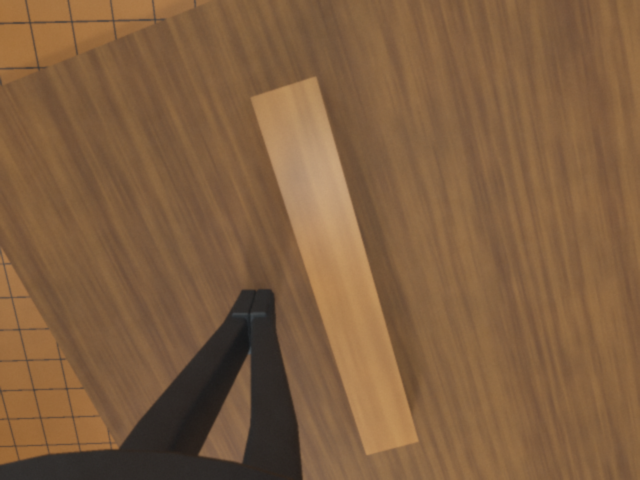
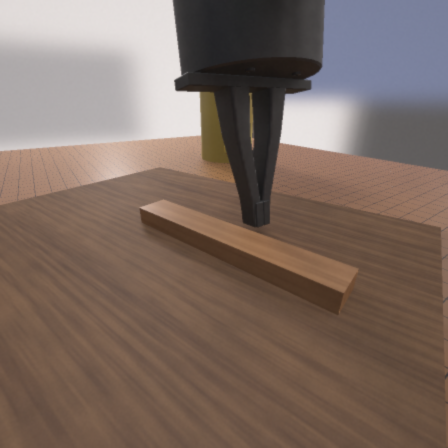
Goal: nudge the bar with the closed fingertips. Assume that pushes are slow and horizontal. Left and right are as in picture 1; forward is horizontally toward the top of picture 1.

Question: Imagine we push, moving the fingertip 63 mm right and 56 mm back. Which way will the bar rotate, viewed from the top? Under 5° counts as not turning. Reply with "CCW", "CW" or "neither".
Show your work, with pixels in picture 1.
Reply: The push goes from [258, 308] to [408, 428].
In picture 1, it goes mostly right.
The center of mass is at [343, 284].
The push's line passes below the center of mass.
Pushing right, below the center of mass, turns it counterclockwise.
Answer: CCW

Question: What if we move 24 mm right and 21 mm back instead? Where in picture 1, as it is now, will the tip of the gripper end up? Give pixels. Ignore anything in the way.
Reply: [319, 355]
